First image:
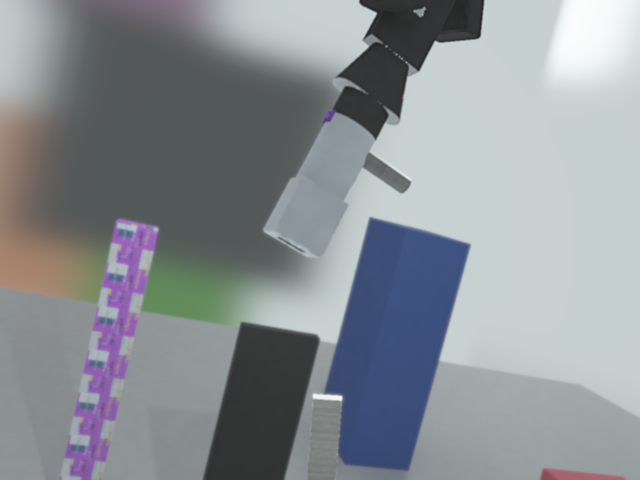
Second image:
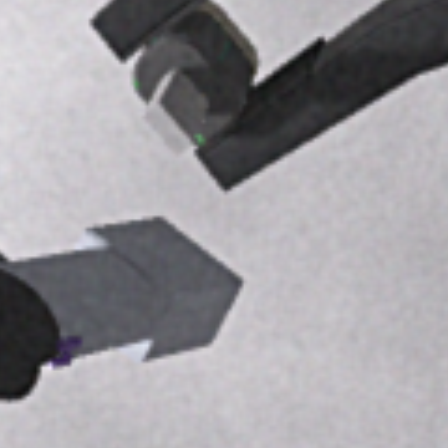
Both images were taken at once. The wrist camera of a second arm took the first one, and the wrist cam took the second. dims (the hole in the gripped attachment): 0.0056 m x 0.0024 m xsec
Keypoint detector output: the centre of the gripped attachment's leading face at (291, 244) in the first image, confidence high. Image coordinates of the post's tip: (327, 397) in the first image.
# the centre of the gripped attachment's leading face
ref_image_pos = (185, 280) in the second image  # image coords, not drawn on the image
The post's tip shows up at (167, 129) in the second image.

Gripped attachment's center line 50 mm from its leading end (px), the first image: (411, 16)
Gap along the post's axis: 27 mm
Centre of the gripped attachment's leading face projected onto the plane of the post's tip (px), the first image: (281, 390)

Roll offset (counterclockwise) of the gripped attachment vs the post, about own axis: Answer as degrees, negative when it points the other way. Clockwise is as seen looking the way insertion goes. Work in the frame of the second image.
21
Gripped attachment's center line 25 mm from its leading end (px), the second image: (7, 316)

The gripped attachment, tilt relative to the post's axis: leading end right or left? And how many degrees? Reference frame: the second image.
Right, 27°

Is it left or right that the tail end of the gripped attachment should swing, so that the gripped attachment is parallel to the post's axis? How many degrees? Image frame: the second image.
Right, 27°
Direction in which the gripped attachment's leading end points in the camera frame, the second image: [0.45, -0.11, 0.89]

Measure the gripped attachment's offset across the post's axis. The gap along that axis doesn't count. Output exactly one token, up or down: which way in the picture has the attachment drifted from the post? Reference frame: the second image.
down
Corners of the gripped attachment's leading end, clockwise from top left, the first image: (261, 230), (273, 230), (322, 259), (307, 257)
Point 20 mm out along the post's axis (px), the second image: (144, 176)
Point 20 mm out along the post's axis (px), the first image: (336, 287)
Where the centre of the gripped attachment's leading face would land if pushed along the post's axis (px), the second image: (211, 206)

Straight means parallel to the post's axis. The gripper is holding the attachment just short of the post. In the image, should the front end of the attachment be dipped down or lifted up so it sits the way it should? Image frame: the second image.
up
